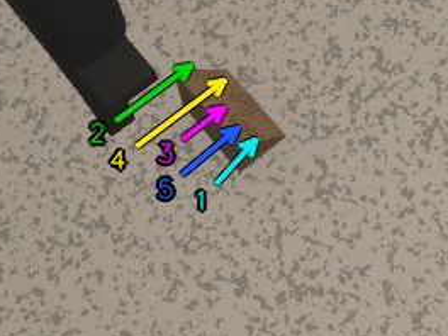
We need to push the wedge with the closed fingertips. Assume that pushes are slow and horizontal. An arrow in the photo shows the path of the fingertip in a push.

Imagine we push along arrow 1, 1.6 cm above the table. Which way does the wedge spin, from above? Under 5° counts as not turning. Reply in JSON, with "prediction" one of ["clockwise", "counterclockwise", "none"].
{"prediction": "counterclockwise"}
